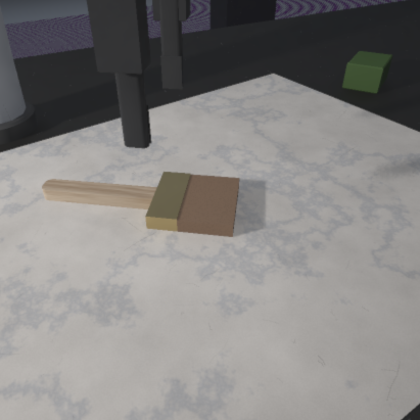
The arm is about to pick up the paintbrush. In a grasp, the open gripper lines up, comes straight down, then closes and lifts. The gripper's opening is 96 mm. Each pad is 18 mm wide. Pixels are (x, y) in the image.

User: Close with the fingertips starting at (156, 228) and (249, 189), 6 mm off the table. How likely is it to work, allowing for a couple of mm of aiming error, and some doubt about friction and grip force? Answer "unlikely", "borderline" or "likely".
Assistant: unlikely
